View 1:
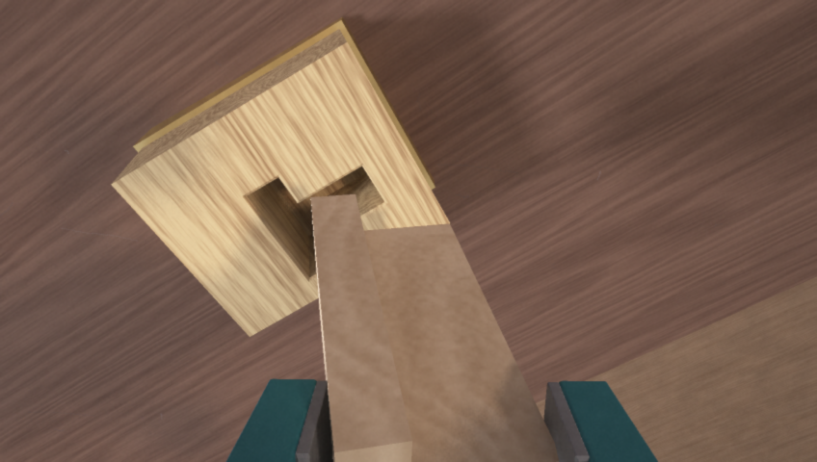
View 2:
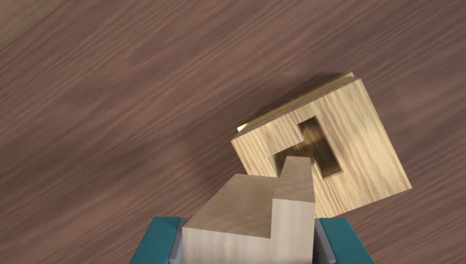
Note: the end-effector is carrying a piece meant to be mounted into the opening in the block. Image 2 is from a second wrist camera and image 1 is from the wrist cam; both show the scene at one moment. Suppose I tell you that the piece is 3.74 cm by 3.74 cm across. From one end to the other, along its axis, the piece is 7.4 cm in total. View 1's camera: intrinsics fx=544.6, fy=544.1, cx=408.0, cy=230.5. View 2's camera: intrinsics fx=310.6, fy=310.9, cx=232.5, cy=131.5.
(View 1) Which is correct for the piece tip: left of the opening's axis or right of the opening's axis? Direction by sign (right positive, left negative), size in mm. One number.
15.0
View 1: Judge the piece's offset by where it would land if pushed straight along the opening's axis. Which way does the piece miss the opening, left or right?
right
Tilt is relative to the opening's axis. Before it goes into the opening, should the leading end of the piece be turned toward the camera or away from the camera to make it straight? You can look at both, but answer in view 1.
away
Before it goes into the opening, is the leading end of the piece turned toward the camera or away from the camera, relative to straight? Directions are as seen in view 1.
toward
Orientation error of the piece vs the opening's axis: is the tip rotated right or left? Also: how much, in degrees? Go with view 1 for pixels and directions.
0 degrees
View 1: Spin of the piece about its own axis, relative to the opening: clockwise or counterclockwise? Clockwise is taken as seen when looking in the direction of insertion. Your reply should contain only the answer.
Clockwise
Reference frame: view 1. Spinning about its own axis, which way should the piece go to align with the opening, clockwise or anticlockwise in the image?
It should go anticlockwise.
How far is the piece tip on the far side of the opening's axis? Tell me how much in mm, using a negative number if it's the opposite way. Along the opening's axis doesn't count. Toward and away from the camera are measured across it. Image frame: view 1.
-4.7
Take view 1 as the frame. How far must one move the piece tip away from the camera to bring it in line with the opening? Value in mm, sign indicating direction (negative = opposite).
4.7
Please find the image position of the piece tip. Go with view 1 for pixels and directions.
(383, 250)
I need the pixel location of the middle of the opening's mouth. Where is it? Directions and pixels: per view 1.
(326, 212)
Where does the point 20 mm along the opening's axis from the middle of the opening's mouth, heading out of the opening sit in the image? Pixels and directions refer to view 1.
(329, 238)
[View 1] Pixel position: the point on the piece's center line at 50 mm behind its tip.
(420, 390)
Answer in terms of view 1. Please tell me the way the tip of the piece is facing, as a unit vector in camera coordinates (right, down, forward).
[-0.19, -0.54, 0.82]
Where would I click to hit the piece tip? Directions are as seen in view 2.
(270, 190)
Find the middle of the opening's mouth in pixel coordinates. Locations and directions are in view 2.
(299, 156)
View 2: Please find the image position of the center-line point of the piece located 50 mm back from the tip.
(256, 227)
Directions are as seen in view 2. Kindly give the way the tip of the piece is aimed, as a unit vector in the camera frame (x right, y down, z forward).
[0.22, -0.08, 0.97]
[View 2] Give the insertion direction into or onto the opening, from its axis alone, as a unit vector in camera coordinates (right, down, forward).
[0.21, -0.21, 0.96]
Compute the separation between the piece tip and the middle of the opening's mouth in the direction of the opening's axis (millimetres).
43.3 mm
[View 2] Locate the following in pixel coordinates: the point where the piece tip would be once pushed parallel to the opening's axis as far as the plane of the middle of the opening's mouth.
(276, 164)
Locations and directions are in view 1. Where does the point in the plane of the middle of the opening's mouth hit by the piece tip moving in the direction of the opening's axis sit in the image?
(366, 192)
